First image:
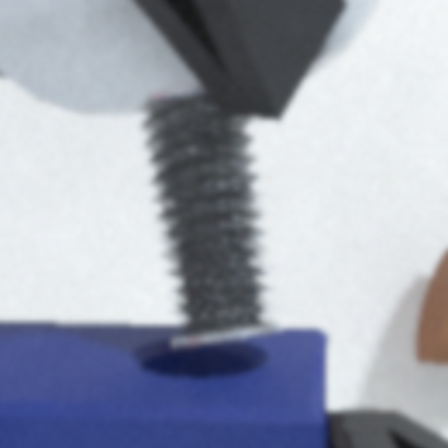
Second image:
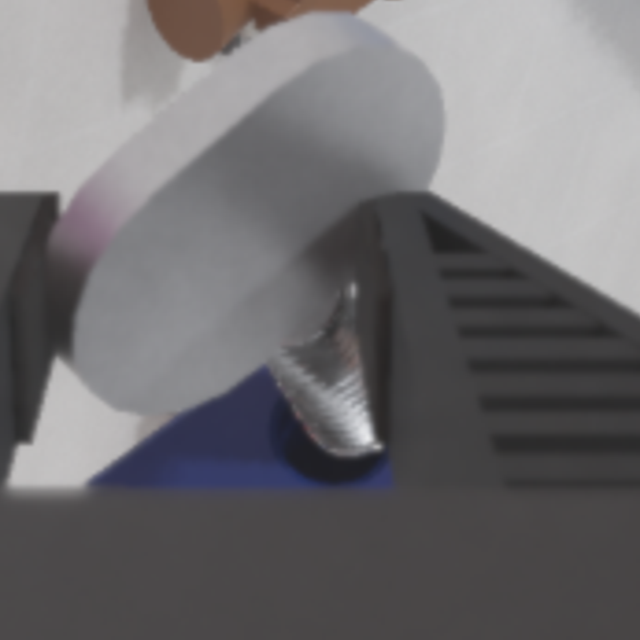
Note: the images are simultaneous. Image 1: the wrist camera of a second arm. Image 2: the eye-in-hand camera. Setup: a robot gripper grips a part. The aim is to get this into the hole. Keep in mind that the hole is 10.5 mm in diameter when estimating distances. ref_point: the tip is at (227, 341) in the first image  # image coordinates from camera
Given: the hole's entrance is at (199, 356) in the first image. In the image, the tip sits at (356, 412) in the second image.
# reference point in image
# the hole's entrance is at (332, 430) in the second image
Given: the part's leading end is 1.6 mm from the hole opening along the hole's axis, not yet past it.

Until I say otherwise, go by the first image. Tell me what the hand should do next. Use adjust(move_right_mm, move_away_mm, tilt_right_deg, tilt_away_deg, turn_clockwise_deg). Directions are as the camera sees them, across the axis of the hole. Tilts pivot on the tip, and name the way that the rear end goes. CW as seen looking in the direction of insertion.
adjust(-2.4, 0.6, 8, -17, 0)
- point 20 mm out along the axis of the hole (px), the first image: (199, 127)
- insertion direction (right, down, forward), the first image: [0.00, 0.93, 0.37]
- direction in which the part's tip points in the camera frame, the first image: [0.14, 0.99, 0.08]
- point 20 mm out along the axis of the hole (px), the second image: (340, 342)
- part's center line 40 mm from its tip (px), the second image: (223, 175)
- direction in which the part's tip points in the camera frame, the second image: [0.31, 0.54, 0.79]
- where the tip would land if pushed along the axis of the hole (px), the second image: (355, 418)
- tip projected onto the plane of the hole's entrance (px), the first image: (227, 359)
